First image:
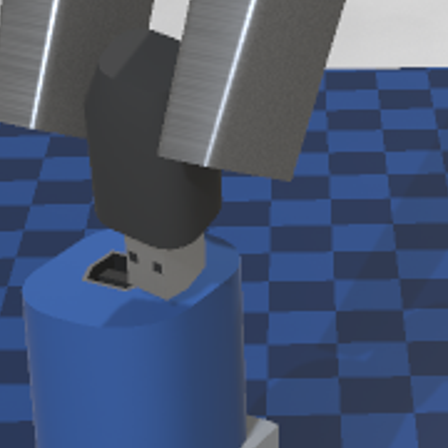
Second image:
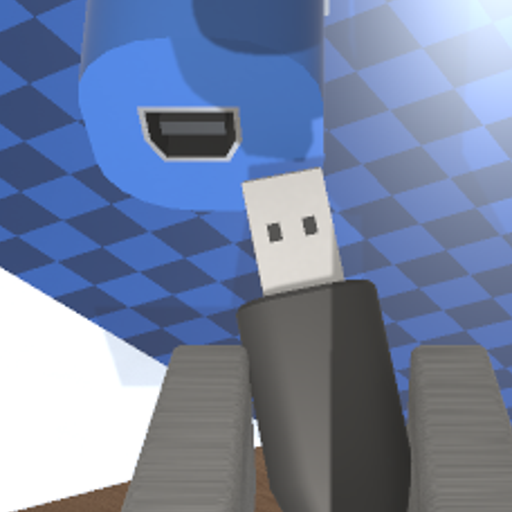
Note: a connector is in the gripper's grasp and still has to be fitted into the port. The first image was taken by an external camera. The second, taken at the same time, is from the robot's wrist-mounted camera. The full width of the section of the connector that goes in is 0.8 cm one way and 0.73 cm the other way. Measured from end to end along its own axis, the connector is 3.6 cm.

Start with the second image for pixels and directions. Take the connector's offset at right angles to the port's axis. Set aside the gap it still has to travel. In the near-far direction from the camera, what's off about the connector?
It's too far from the camera.
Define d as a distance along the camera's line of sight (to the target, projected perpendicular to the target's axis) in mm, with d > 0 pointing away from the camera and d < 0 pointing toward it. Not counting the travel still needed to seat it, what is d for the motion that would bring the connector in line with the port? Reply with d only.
-2.9
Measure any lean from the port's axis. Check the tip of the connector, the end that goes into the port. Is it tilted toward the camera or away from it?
Toward the camera
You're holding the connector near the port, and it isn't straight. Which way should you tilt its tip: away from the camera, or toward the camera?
away
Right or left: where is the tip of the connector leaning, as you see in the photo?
left
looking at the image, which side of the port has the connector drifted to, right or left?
right
